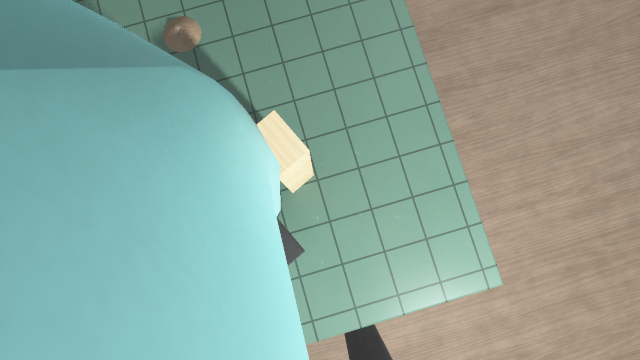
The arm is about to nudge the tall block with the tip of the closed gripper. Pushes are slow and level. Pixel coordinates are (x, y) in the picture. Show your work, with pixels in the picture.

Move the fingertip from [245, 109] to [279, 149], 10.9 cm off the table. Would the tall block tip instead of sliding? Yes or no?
Center of mass: [285, 159]
The push is 10.9 cm up, and the edge of the base is 1.8 cm past the center of mass.
Tipping takes table friction over about 0.2, and most tables have more.
Answer: Yes
